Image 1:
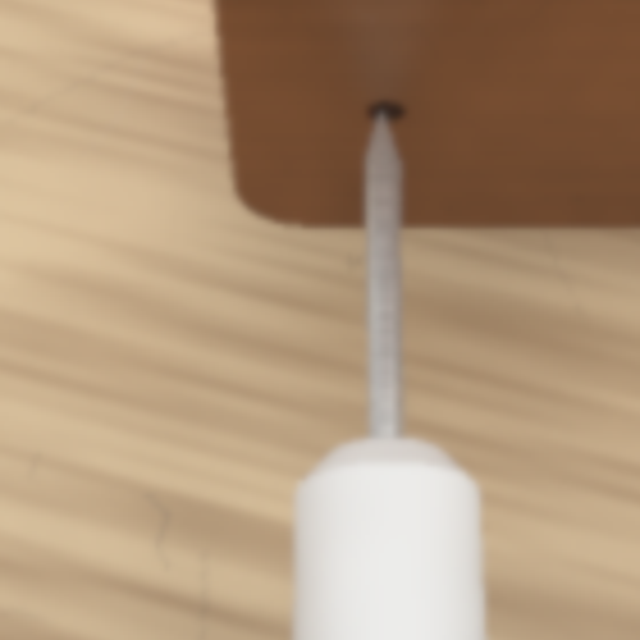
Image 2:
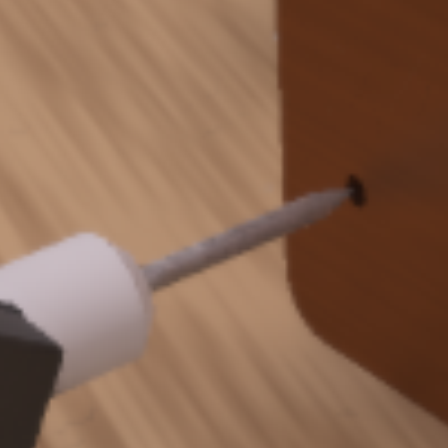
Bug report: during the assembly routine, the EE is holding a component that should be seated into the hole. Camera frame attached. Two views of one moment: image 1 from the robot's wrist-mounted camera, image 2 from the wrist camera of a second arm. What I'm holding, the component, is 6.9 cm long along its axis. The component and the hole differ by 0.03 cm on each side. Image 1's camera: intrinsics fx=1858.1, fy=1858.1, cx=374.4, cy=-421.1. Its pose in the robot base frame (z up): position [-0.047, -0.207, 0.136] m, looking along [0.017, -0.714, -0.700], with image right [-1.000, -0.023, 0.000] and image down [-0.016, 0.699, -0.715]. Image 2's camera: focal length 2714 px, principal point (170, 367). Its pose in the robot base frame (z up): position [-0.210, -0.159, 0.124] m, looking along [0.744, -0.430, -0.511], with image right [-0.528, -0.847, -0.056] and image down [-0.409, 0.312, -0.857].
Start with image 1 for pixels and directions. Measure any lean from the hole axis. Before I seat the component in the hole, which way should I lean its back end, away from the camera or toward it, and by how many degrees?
Toward the camera, by 3.1 degrees.

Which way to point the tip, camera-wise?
Away from the camera.

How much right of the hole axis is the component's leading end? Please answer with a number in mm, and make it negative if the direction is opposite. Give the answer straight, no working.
-0.3

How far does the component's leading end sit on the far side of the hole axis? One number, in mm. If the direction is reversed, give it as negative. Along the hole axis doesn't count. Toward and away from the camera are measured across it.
0.0

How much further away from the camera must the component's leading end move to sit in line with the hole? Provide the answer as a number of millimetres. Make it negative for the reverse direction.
0.0

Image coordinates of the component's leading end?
(381, 114)

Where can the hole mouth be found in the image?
(385, 111)

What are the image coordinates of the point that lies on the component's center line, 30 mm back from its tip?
(389, 605)

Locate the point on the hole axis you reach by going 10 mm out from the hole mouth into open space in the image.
(386, 253)

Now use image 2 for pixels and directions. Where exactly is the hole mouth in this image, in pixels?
(356, 191)

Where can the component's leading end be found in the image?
(352, 191)

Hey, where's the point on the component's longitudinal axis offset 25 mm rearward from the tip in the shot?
(97, 301)

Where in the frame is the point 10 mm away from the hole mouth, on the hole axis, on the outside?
(255, 227)

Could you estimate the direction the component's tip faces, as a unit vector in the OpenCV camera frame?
[0.82, -0.37, 0.43]

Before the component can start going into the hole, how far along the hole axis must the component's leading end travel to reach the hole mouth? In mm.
0.2 mm

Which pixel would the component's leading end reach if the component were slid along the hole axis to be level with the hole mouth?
(353, 190)

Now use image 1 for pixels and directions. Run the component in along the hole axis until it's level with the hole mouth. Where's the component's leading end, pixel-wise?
(381, 112)
